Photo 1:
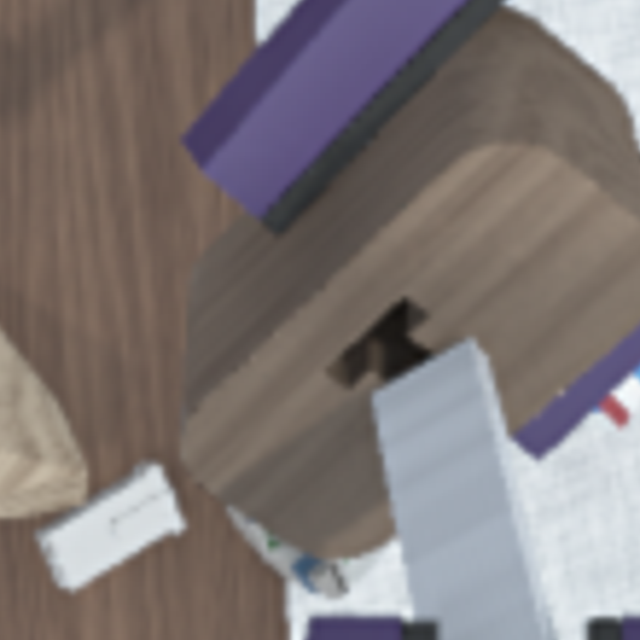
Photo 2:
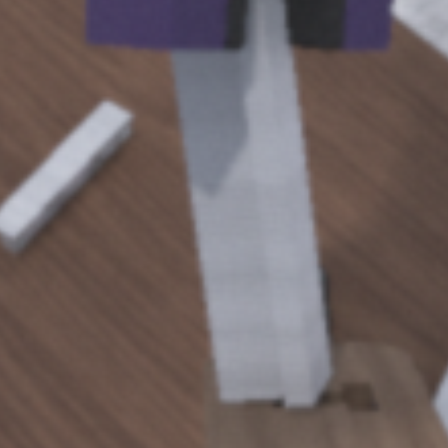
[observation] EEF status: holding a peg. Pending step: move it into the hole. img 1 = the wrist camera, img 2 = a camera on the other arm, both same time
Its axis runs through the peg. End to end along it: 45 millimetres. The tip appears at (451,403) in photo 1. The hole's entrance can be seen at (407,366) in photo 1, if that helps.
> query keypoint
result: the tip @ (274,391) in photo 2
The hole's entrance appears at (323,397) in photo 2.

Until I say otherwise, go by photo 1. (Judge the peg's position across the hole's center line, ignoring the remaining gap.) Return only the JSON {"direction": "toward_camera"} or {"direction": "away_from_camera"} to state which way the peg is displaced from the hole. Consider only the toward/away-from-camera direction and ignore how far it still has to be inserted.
{"direction": "away_from_camera"}
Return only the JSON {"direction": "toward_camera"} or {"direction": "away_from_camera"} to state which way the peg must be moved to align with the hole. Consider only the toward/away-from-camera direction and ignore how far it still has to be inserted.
{"direction": "toward_camera"}
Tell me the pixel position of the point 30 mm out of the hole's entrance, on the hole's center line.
(427,623)
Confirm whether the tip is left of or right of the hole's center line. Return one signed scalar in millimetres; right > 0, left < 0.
3
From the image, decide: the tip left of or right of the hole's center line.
Right
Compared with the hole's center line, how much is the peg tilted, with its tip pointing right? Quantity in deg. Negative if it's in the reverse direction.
-4.5
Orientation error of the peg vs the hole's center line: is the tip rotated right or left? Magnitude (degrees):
Left, 4.5 degrees
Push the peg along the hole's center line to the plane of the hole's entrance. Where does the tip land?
(450,396)
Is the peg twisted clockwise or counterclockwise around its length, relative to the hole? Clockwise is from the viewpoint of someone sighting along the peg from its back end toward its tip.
Clockwise
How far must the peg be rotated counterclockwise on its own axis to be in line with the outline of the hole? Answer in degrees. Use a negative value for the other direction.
14.9
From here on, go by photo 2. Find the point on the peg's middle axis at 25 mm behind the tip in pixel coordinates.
(237,117)
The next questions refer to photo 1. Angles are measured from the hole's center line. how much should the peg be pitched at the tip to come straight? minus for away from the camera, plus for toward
-3.3°
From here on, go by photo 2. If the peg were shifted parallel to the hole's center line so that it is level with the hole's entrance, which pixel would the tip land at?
(274,400)
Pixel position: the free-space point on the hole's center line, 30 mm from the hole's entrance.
(315,64)
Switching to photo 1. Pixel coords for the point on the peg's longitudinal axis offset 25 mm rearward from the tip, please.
(501,626)
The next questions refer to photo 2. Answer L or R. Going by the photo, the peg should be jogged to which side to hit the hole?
R
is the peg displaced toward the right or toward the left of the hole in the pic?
toward the left
